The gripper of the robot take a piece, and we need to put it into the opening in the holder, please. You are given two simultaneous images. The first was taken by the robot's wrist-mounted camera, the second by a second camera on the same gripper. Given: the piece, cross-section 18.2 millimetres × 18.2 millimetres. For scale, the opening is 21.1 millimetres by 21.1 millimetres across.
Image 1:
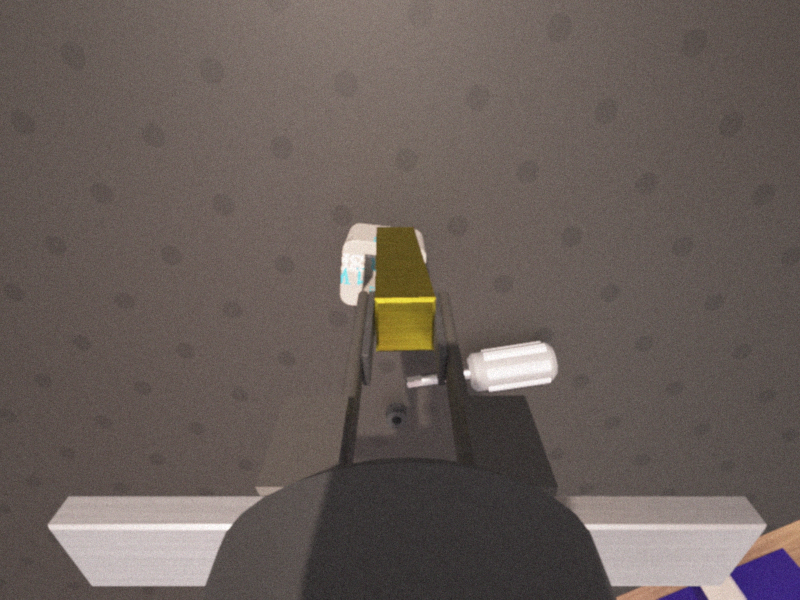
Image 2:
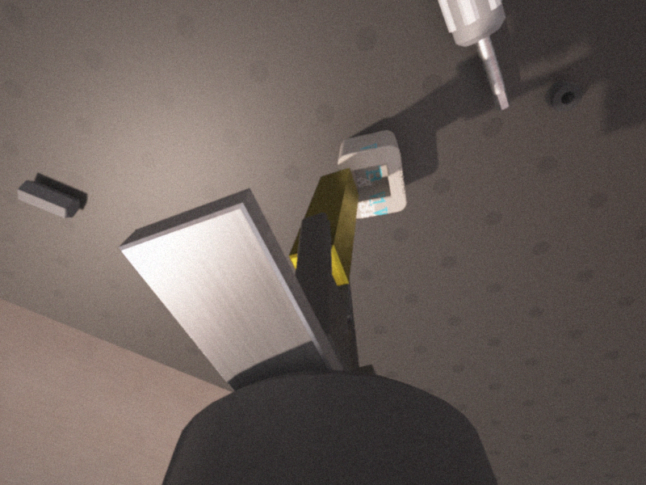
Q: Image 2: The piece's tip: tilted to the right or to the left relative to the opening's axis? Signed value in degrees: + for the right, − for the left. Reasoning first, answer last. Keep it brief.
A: Tip at (340, 185)
30 mm back along its center line: (334, 206)
If it were straight, that would be at (337, 207)
The difference has a component of 2.3 px to the left
At about 1.88 px/mm, that's 2.3 / 1.88 = 1.2 mm
Its tail end leans asin(1.2 / 30) = 2° that way, so its tip points to the right
So: +2
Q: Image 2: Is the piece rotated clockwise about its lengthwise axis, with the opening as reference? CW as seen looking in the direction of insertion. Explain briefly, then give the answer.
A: Across its tip, its midline runs from (327, 189) to (352, 181)
Matched to the opening, that would run from (327, 187) to (353, 182)
So it's rolled about 6° anticlockwise
So: no
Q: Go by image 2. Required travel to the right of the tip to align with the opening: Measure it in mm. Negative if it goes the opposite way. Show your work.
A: Tip at (340, 185), opening at (371, 184)
Gap along the axis ≈ 2.3 mm
Pushed straight in, it lands at (340, 183)
Its miss has a component of 31.2 px to the left
Scale that way ≈ 1.65 px/mm
Offset = 31.2 / 1.65 = 18.9 mm
So: +18.9
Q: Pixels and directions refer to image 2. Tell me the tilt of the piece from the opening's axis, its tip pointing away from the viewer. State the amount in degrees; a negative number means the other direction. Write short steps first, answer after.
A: Tip at (340, 185)
30 mm back along its center line: (334, 206)
If it were straight, that would be at (337, 207)
The difference has a component of 1.7 px toward the viewer
At about 1.69 px/mm, that's 1.7 / 1.69 = 1.0 mm
Its tail end leans asin(1.0 / 30) = 2° that way, so its tip points away from the viewer
So: +2
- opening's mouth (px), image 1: (383, 276)
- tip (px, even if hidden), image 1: (395, 244)
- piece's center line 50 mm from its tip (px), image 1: (399, 280)
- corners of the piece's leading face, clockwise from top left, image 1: (378, 228), (411, 228), (411, 259), (379, 260)
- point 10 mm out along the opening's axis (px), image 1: (382, 283)
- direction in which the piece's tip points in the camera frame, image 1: [-0.05, -0.40, 0.91]
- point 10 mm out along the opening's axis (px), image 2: (372, 191)
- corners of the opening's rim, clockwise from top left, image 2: (351, 171), (386, 164), (391, 196), (357, 202)
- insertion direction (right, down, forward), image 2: [0.09, -0.54, 0.84]
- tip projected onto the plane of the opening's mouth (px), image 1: (395, 243)
